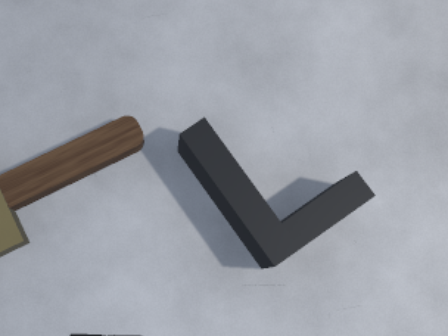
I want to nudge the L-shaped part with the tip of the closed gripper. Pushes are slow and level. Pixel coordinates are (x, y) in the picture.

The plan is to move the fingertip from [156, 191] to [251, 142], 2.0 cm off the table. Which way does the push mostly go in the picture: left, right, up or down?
right

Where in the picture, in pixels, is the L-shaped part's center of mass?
[264, 202]

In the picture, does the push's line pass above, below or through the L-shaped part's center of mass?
Above it

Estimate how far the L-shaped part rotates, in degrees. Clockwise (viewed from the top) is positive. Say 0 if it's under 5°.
40
